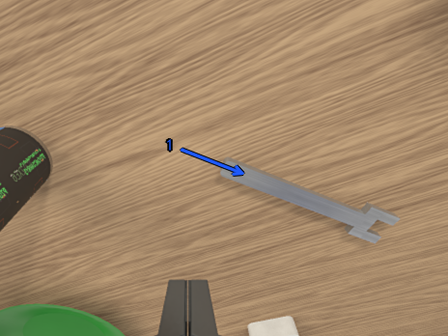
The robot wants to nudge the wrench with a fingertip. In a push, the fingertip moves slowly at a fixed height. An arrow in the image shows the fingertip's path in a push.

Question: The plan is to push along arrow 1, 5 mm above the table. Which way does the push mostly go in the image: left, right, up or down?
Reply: right

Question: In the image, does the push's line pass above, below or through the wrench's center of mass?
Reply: Through it

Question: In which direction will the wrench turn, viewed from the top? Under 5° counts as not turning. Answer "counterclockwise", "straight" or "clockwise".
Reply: straight
